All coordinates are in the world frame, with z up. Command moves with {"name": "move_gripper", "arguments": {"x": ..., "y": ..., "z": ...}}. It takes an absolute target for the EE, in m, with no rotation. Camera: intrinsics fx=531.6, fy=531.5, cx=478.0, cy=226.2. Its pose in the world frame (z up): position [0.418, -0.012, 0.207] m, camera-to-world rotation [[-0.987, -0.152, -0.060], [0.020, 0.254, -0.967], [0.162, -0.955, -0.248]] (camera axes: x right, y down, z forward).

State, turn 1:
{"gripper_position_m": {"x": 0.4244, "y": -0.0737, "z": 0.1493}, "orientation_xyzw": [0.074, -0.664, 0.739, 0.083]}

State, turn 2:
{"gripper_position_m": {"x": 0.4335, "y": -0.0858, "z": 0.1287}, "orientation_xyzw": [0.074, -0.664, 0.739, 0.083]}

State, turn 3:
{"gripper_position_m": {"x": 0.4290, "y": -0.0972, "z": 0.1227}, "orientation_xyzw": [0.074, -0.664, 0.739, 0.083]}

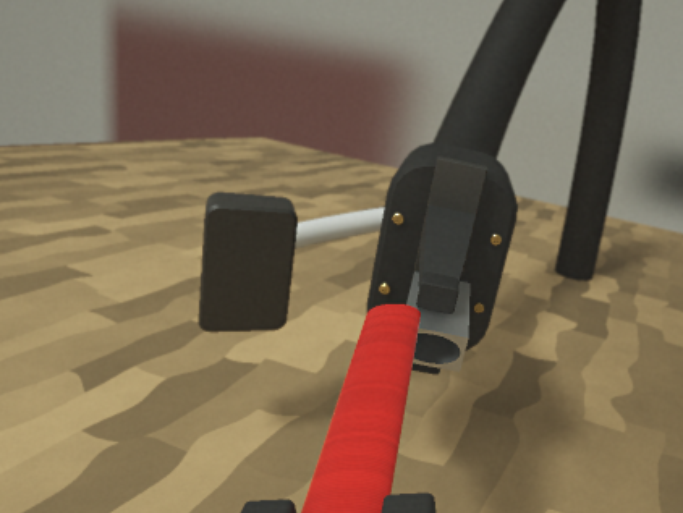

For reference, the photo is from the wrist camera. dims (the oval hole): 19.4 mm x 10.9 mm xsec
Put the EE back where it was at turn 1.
{"name": "move_gripper", "arguments": {"x": 0.4244, "y": -0.0737, "z": 0.1493}}
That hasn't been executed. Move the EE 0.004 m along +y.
{"name": "move_gripper", "arguments": {"x": 0.4290, "y": -0.0932, "z": 0.1227}}
